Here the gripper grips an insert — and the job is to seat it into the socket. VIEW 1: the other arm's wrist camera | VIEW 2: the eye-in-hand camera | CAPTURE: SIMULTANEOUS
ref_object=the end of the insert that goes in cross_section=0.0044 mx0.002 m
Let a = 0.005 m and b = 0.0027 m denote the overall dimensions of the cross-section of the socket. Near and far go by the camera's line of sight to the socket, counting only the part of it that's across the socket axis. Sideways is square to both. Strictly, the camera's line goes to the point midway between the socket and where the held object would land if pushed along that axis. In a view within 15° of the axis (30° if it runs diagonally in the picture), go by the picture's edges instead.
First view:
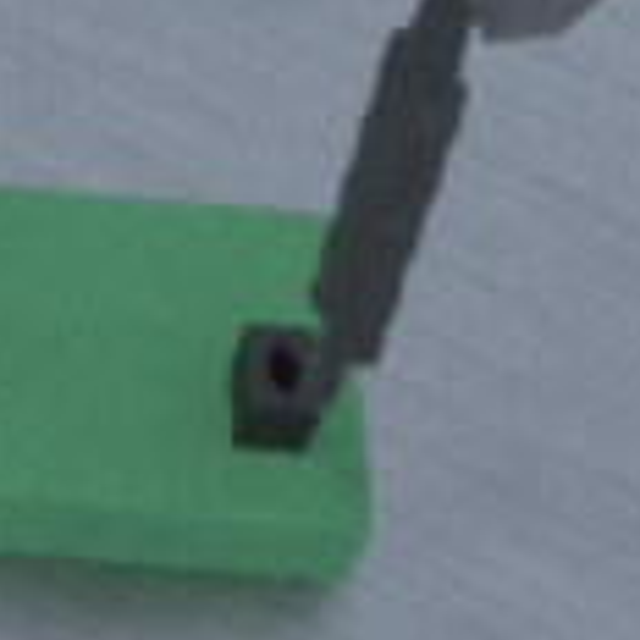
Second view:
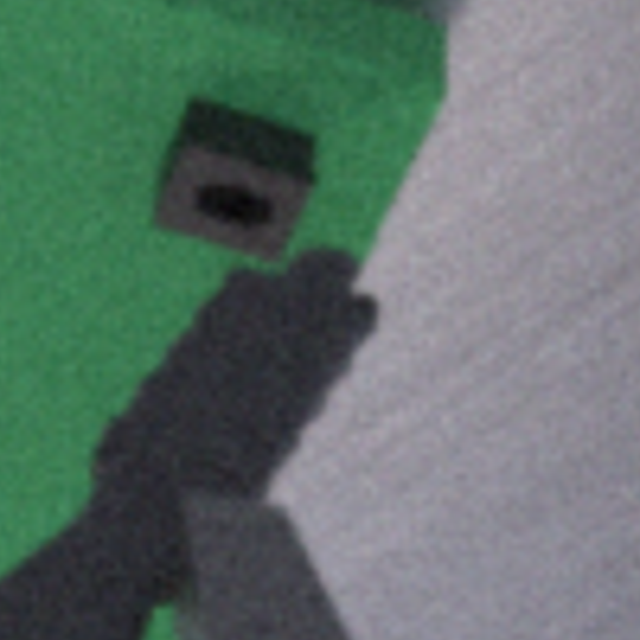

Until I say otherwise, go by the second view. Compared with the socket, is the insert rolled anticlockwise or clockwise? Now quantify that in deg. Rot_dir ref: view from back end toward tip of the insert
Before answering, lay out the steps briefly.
Across its tip, its midline runs from (295, 254) to (364, 269)
Matched to the socket, that would run from (297, 246) to (361, 276)
So it's rolled about 14° anticlockwise
Answer: 14 deg anticlockwise

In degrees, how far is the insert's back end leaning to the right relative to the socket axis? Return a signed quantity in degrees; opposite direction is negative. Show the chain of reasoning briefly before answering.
Tip at (329, 261)
30 mm back along its center line: (182, 464)
If it were straight, that would be at (321, 539)
The difference has a component of 142.5 px to the left
At about 19.05 px/mm, that's 142.5 / 19.05 = 7.5 mm
Its back end leans asin(7.5 / 30) = 14° that way, so its tip points to the right
Answer: -14

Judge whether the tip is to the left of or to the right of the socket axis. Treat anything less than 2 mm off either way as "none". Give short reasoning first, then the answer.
Tip at (329, 261), socket at (232, 205)
Gap along the axis ≈ 5.8 mm
Pushed straight in, it lands at (330, 216)
Its miss has a component of 99.0 px to the right
Scale that way ≈ 16.31 px/mm
Offset = 99.0 / 16.31 = 6.1 mm
Answer: right

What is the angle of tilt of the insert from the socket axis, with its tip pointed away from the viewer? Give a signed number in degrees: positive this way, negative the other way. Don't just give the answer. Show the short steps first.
Tip at (329, 261)
30 mm back along its center line: (182, 464)
If it were straight, that would be at (321, 539)
The difference has a component of 55.9 px toward the viewer
At about 15.32 px/mm, that's 55.9 / 15.32 = 3.6 mm
Its back end leans asin(3.6 / 30) = 7° that way, so its tip points away from the viewer
Answer: 7
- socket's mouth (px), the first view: (284, 366)
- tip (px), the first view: (321, 390)
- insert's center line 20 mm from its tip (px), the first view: (386, 195)
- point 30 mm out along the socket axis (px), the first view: (375, 148)
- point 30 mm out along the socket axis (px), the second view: (211, 466)
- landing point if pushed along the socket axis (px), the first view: (305, 427)

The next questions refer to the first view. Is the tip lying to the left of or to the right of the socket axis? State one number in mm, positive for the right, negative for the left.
3.5

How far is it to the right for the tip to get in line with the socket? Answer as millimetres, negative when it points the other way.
-3.5
